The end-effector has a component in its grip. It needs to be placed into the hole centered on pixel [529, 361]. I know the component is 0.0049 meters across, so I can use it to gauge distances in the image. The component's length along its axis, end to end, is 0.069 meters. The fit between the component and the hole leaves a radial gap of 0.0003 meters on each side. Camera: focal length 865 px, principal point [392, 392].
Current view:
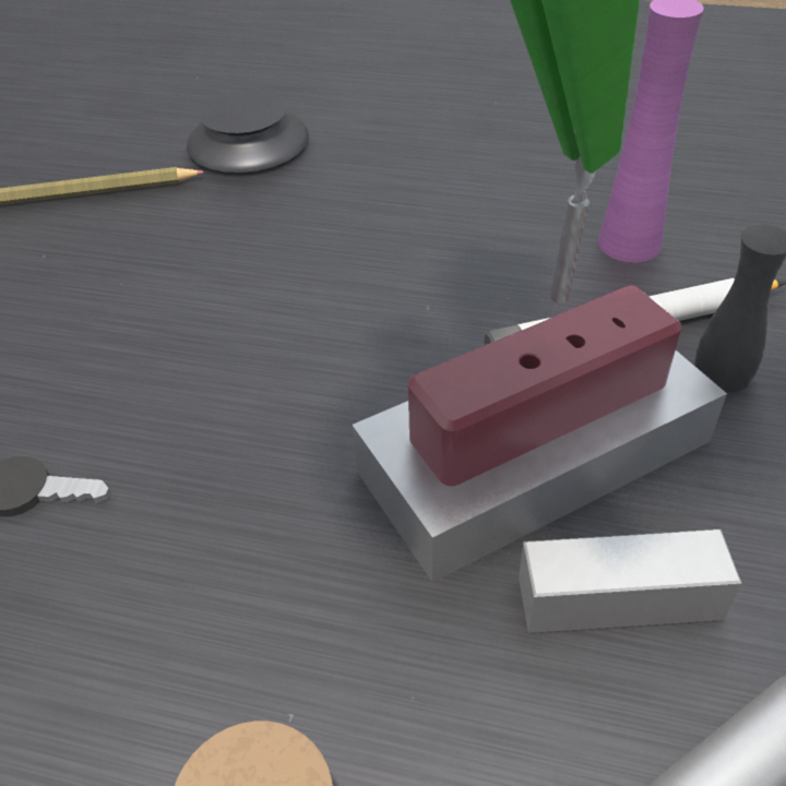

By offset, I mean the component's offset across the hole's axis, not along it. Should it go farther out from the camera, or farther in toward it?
Farther in toward the camera, 5.1 mm.

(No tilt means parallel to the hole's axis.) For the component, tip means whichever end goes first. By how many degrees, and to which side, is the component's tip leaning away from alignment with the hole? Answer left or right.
3 degrees, left

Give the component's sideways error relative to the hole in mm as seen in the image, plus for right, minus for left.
+5.5 mm

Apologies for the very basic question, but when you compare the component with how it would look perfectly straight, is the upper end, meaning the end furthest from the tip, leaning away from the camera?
No
